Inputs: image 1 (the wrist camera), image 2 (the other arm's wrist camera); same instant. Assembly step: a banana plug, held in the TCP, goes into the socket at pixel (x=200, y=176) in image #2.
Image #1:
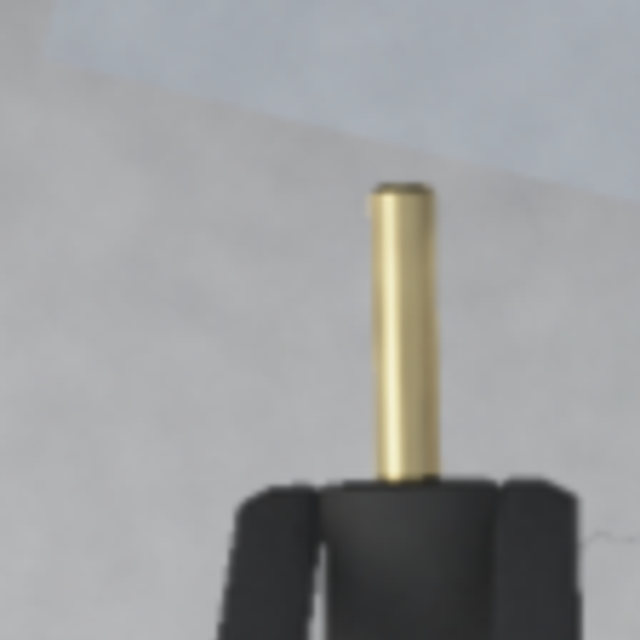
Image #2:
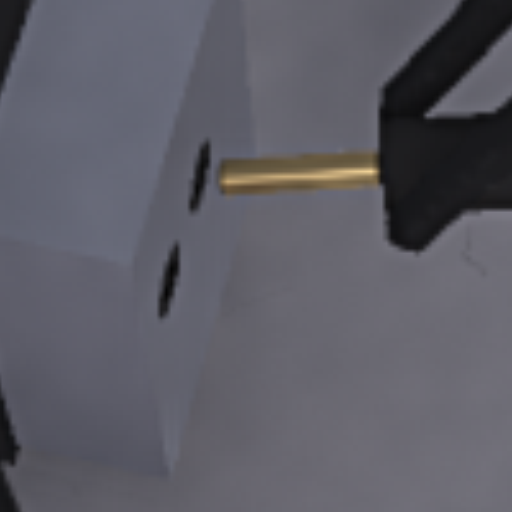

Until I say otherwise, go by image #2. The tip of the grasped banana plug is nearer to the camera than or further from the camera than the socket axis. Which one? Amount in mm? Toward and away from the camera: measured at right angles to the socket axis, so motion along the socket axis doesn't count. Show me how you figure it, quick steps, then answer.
Image #2: tip at [219, 178], socket at [200, 176]
Image #1: tip at [402, 183], socket at [457, 139]
Let g be the gap along the axis, d the offset away from image #2's camera, and s the offset downward in image #2
s ≈ -0.3 mm
In image #2 it looks 2.1 mm out along the axis: 0.98 g + 0.17 d = 2.1
In image #1 it looks -2.6 mm across the axis (right is positive): 0.49 d - 0.87 s = -2.6
Solving: g = 3.2 mm, d = -5.8 mm
Final answer: nearer, 5.8 mm
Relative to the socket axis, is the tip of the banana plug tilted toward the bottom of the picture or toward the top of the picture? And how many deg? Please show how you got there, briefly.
Tip at [219, 178]
20 mm back along its center line: [401, 167]
If it were straight, that would be at [397, 215]
The difference has a component of 48.0 px toward the top of the picture
At about 9.27 px/mm, that's 48.0 / 9.27 = 5.2 mm
Its rear end leans asin(5.2 / 20) = 15° that way, so its tip points toward the bottom of the picture
Final answer: down, 15°
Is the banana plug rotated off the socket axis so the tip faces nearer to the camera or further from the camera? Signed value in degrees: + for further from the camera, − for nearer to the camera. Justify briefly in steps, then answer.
If it were straight, the banana plug would be seen about 80° from end-on
It's seen about 84° from end-on
Its rear end leans 84 - 80 = 4° further from the camera, so its tip points nearer to the camera
Final answer: -4
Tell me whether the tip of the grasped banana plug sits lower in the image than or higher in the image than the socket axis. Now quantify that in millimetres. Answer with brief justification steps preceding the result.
Tip at [219, 178], socket at [200, 176]
Gap along the axis ≈ 3.1 mm
Pushed straight in, it lands at [192, 172]
Its miss has a component of 2.3 px toward the top of the picture
Scale that way ≈ 9.07 px/mm
Offset = 2.3 / 9.07 = 0.3 mm
Final answer: higher, 0.3 mm
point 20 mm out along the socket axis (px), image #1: [380, 452]
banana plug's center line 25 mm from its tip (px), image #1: [410, 601]
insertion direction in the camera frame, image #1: [0.24, -0.97, -0.01]
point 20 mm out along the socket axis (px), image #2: [374, 212]
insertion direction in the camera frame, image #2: [-0.96, -0.17, 0.21]
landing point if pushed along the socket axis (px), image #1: [414, 133]
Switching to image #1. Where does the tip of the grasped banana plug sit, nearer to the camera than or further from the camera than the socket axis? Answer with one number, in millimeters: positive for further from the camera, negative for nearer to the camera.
-5.0
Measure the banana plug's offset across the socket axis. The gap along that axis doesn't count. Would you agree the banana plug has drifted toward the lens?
Yes
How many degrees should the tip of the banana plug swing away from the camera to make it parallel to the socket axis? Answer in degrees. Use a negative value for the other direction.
-5
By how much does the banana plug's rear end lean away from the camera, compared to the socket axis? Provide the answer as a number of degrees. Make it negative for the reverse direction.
-5
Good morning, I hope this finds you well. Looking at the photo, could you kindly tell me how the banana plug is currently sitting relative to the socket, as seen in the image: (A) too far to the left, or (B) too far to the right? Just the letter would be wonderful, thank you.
A
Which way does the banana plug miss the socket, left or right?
left
